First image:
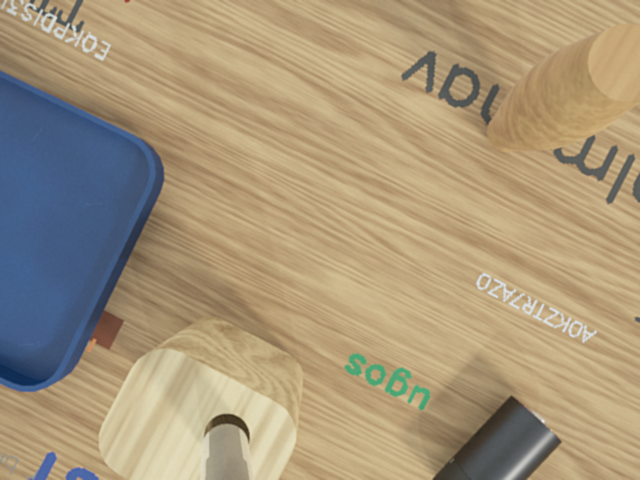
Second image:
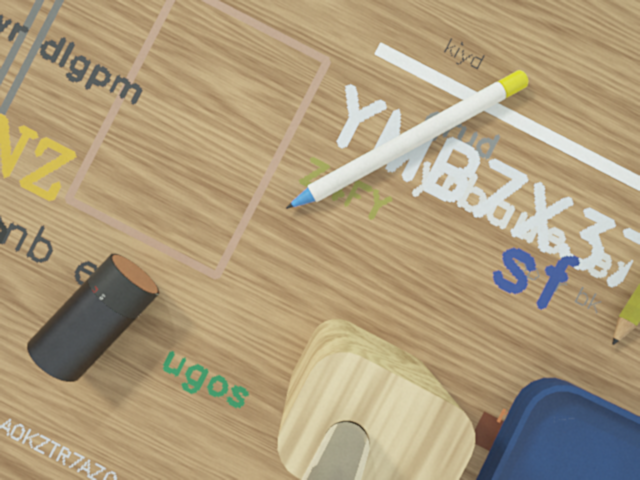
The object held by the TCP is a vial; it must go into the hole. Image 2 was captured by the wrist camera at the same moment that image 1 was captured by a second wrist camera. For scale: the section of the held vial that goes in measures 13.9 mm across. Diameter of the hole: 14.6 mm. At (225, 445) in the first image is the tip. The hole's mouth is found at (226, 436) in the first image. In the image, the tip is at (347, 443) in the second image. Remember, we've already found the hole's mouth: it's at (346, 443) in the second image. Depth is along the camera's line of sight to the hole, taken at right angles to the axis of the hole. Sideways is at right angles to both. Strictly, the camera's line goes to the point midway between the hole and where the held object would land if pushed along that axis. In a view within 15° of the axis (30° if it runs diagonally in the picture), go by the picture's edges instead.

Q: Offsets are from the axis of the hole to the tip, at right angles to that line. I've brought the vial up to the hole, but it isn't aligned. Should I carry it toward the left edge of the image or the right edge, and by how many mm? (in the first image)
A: The left edge, 0.7 mm
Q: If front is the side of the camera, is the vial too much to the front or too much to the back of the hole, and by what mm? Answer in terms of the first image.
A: Too much to the back, 1.2 mm.
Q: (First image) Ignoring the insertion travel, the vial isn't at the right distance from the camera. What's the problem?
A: It's too far from the camera.
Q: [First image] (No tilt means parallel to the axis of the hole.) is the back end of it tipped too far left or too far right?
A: right
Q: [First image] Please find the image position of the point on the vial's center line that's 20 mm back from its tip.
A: (226, 474)
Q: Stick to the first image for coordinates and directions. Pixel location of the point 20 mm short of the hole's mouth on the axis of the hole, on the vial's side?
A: (214, 463)
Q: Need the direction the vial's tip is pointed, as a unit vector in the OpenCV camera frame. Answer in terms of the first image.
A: [-0.20, -0.01, 0.98]
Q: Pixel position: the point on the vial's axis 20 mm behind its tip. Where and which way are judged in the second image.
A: (335, 471)
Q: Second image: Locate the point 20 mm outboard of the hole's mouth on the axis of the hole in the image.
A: (350, 471)
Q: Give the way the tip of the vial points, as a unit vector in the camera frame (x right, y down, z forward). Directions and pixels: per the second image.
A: [0.20, 0.01, 0.98]
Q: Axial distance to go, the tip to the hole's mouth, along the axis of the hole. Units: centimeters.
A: 0.39 cm
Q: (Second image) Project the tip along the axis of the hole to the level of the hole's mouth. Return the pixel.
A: (346, 439)
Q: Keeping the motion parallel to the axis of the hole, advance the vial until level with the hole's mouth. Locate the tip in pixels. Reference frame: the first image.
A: (227, 440)
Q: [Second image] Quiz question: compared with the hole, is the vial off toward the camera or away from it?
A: Toward it
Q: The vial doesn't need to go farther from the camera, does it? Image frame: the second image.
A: Yes, it does.
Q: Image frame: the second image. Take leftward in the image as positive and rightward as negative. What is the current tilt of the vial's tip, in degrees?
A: -11.3°
